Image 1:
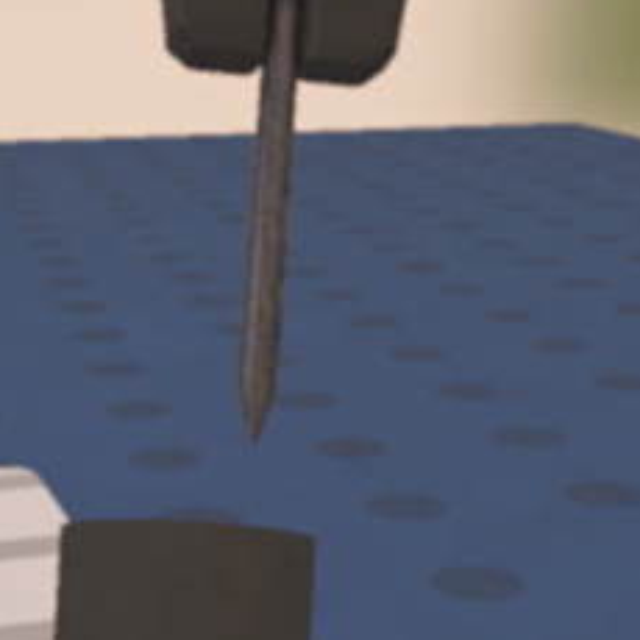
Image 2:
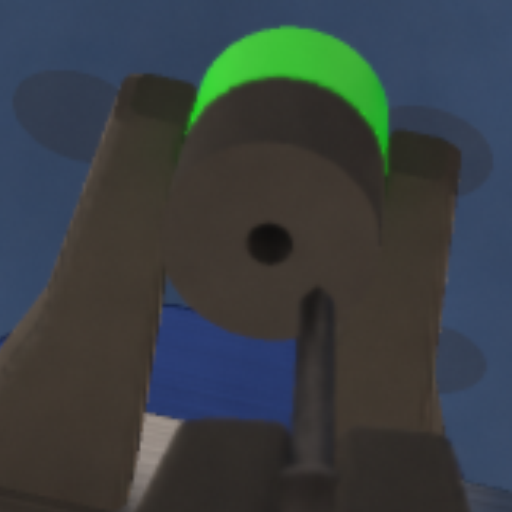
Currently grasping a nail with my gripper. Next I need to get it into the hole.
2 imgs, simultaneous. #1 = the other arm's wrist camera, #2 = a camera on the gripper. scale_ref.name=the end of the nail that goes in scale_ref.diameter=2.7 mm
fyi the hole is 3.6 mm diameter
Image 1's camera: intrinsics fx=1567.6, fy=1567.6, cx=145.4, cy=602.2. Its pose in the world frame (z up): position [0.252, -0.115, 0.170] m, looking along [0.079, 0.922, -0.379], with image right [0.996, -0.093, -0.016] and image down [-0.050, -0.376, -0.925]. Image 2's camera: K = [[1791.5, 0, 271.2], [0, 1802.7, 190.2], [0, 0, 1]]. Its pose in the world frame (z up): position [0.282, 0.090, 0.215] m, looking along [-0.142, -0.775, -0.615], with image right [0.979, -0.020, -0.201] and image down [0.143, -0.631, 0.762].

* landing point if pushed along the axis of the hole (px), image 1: (248, 538)
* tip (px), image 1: (252, 444)
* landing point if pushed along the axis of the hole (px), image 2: (322, 247)
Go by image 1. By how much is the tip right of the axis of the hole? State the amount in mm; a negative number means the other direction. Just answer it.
4.0
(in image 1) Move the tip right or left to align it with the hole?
left
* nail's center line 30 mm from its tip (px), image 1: (281, 33)
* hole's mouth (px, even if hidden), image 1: (187, 534)
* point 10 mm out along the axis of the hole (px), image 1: (195, 384)
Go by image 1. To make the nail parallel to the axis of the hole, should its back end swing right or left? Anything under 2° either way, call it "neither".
neither
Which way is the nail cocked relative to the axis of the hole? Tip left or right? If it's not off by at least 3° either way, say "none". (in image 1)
none
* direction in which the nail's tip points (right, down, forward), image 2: [0.04, -0.32, 0.95]
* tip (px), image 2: (317, 288)
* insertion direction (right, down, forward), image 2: [0.08, -0.44, 0.89]
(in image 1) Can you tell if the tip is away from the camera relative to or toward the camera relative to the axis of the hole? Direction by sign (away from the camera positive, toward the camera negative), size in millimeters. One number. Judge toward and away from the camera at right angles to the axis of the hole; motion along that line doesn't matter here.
0.6
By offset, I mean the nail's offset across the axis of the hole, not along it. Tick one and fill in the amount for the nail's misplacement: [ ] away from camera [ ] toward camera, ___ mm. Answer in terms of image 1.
Away from camera, 0.6 mm
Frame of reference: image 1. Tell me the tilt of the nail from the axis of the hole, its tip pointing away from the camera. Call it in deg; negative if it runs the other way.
-8
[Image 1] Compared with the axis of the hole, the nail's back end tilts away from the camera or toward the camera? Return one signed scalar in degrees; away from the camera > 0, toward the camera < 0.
8
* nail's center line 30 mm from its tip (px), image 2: (310, 485)
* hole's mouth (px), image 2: (269, 244)
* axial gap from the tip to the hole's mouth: 6.2 mm
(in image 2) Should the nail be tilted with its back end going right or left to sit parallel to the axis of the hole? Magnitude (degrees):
left, 2°
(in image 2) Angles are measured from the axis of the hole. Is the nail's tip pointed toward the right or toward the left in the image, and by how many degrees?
Toward the left, 2°
